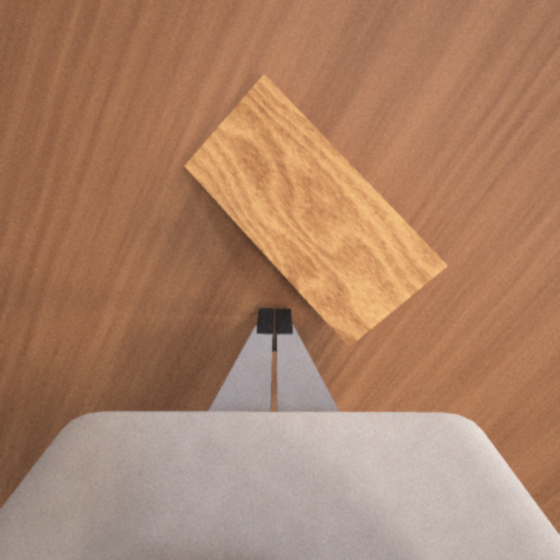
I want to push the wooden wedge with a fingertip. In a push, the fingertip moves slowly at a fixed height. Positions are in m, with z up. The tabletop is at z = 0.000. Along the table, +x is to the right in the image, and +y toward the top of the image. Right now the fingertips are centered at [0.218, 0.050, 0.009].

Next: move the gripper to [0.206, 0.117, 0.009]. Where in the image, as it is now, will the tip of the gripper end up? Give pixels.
[247, 180]

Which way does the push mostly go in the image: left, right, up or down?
up

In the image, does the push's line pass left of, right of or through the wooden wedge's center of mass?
Left of it

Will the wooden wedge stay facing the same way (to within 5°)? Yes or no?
No
